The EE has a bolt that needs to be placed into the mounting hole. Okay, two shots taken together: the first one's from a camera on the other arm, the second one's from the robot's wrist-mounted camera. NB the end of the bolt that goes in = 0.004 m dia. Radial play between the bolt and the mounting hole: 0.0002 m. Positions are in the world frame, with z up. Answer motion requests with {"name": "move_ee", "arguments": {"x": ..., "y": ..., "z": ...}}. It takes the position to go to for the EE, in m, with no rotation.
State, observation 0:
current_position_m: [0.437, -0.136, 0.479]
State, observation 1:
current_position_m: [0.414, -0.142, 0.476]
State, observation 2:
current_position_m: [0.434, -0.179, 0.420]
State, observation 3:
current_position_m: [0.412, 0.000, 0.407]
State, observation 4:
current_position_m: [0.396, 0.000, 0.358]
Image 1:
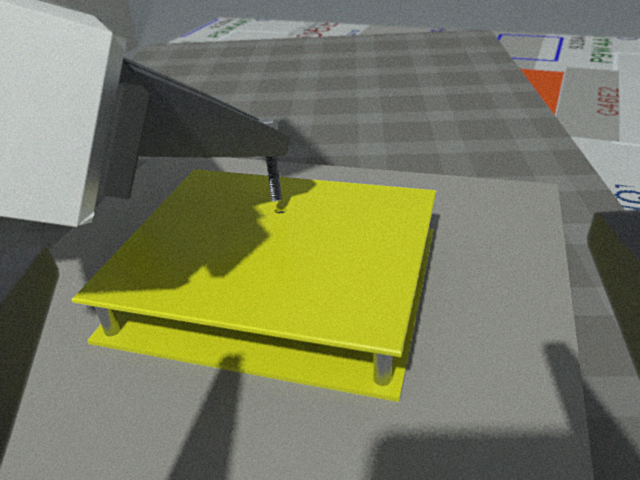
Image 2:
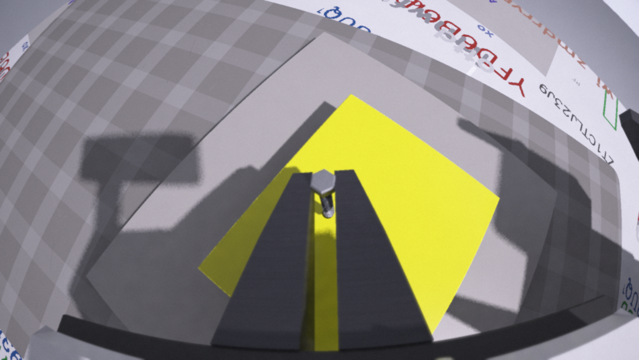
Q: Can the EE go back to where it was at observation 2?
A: {"name": "move_ee", "arguments": {"x": 0.434, "y": -0.179, "z": 0.420}}
